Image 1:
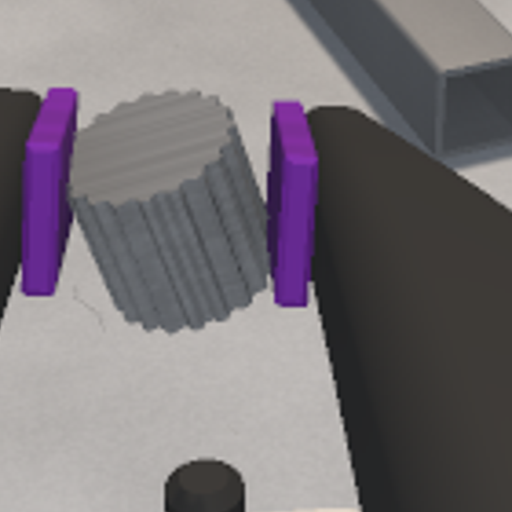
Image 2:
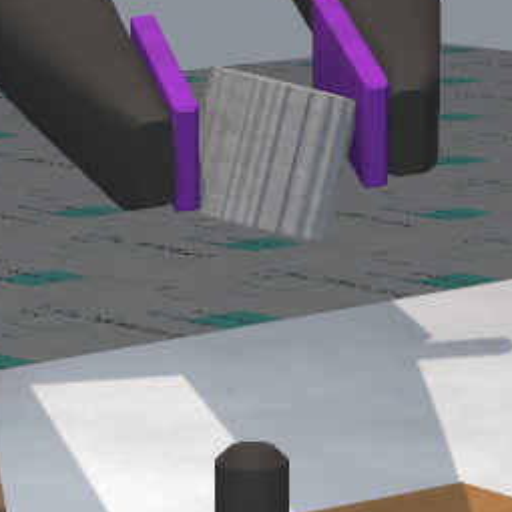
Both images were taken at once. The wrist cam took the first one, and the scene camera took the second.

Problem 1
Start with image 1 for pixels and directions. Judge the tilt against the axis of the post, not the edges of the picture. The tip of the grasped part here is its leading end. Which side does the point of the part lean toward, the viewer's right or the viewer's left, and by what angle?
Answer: The viewer's right, 15°
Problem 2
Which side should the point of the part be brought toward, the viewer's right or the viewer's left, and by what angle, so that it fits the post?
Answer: The viewer's left, 15°
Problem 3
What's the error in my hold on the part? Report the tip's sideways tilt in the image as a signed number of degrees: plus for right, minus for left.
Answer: 15°
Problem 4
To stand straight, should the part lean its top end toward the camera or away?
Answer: away
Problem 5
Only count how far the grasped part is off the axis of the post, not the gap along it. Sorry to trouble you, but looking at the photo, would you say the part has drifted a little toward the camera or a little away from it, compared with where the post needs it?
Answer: away
